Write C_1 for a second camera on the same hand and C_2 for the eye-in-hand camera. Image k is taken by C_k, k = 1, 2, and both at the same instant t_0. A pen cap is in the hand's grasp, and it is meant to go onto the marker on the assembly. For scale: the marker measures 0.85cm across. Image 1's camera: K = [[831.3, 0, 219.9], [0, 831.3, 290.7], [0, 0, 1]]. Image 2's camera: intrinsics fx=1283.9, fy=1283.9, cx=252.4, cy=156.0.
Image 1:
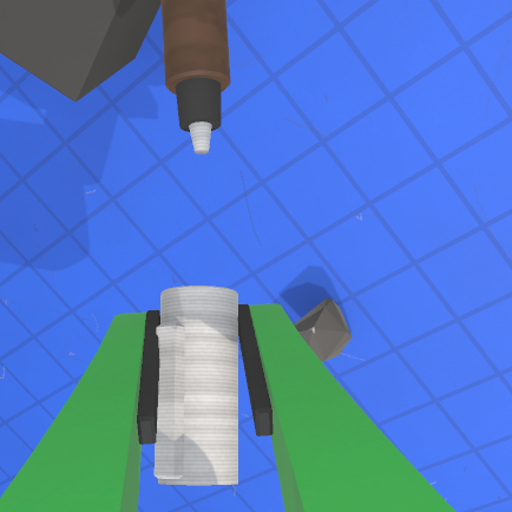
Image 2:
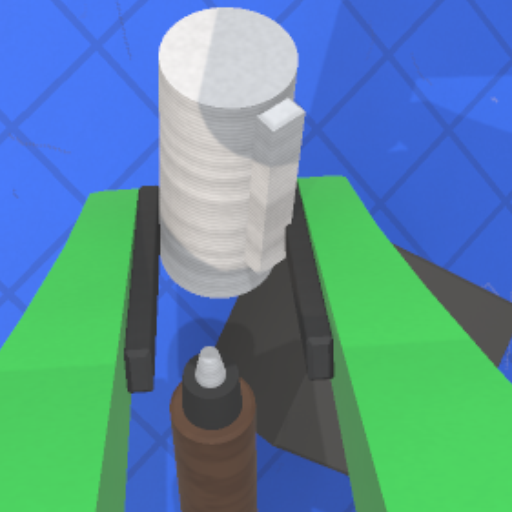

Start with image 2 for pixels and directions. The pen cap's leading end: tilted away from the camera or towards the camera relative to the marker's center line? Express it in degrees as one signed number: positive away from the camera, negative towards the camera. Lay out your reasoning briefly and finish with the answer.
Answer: If it were straight, the pen cap would be seen about 38° from end-on
It's seen about 35° from end-on
Its back end leans 38 - 35 = 3° towards the camera, so its leading end points away from the camera
=> 3
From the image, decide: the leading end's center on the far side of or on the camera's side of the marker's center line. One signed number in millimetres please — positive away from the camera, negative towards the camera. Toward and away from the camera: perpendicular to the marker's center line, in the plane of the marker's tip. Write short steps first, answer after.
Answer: Image 2: leading end at (218, 250), marker at (209, 354)
Image 1: leading end at (199, 292), marker at (201, 152)
Let g be the gap along the axis, d the offset away from image 2's camera, and s the offset to the right in image 2
s ≈ 1.8 mm
In image 2 it looks 11.8 mm out along the axis: 0.54 g + 0.84 d - 0.01 s = 11.8
In image 1 it looks 24.3 mm out along the axis: 0.95 g + 0.31 d = 24.3
Solving: g = 26.6 mm, d = -3.0 mm
=> -3.0
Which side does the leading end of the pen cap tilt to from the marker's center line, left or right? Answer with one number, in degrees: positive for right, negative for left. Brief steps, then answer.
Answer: Leading end at (218, 250)
30 mm back along its center line: (227, 74)
If it were straight, that would be at (208, 65)
The difference has a component of 18.0 px right
At about 10.12 px/mm, that's 18.0 / 10.12 = 1.8 mm
Its back end leans asin(1.8 / 30) = 3° that way, so its leading end points left
=> -3
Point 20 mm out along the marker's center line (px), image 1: (207, 259)
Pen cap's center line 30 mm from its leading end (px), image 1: (198, 467)
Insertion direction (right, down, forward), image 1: [-0.06, -0.99, 0.14]
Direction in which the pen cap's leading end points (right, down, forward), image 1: [0.00, -0.98, 0.19]
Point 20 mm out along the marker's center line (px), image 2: (203, 263)
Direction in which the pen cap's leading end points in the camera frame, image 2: [-0.05, 0.63, 0.77]
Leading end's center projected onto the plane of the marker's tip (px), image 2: (224, 373)
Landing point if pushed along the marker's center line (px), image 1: (191, 147)
